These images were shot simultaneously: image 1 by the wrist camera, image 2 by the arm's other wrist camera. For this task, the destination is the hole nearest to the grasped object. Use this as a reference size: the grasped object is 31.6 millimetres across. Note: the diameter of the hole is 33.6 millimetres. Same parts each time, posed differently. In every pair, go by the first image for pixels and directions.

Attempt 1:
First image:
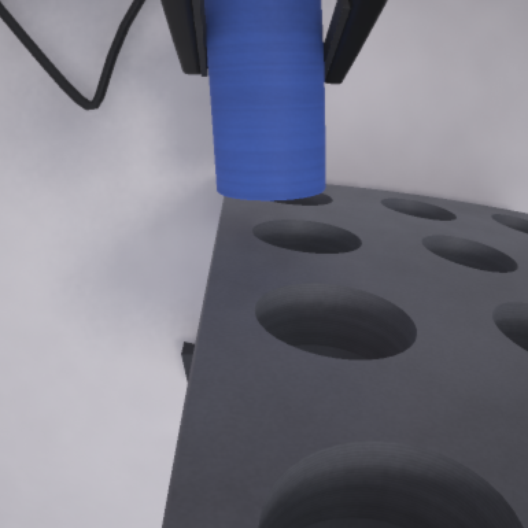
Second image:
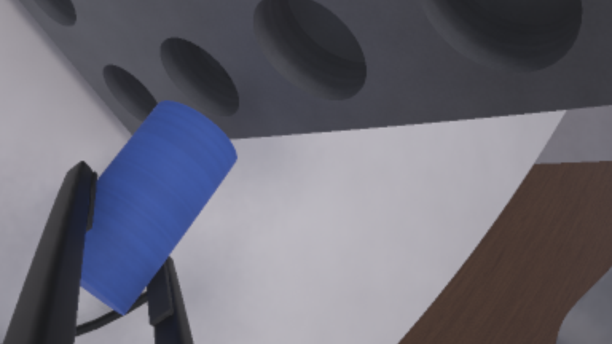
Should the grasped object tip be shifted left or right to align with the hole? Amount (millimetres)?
12.0 mm right

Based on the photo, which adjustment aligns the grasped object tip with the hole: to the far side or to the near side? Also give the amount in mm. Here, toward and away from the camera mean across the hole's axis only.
2.6 mm to the far side
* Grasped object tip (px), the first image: [271, 187]
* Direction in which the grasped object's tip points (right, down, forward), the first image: [0.06, 0.85, 0.52]

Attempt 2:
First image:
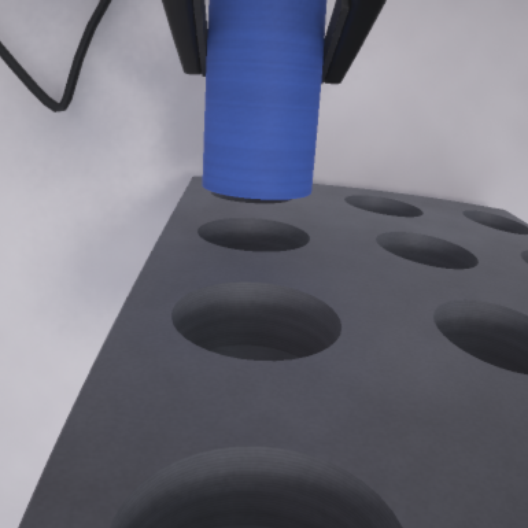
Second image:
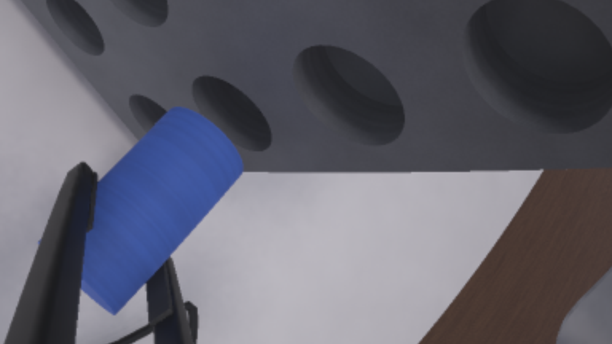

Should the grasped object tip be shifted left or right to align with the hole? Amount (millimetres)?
0.0 mm

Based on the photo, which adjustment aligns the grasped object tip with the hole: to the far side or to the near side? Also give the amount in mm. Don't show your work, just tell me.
0.0 mm
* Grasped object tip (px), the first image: [256, 186]
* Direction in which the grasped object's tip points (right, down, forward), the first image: [-0.04, 0.86, 0.51]
